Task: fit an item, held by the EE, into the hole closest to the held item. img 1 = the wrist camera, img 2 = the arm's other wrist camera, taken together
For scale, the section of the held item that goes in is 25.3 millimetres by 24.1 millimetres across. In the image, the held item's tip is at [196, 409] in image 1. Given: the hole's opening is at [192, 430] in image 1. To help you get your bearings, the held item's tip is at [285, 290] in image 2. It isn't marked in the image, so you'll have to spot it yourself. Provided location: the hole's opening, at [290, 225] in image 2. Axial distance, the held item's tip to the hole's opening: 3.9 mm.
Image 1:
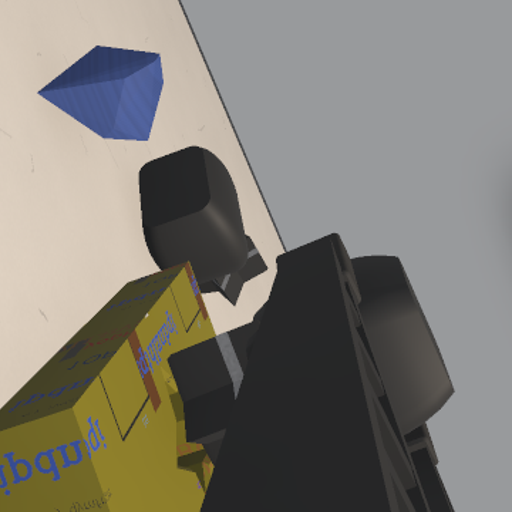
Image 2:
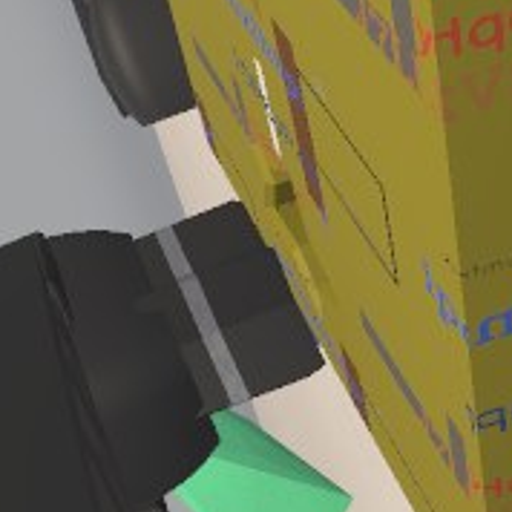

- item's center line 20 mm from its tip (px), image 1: [295, 371]
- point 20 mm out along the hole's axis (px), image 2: [146, 277]
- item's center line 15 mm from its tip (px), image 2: [177, 332]
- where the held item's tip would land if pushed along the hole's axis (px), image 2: [313, 280]
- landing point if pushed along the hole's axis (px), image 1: [177, 415]
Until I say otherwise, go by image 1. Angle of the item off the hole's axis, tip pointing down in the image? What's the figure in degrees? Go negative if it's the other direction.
3
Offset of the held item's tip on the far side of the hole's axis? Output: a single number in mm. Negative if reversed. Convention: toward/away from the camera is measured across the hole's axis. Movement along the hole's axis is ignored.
-6.6
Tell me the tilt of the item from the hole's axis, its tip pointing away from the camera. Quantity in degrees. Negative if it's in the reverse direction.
1
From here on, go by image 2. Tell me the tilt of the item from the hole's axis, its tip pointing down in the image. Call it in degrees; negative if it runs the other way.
-2
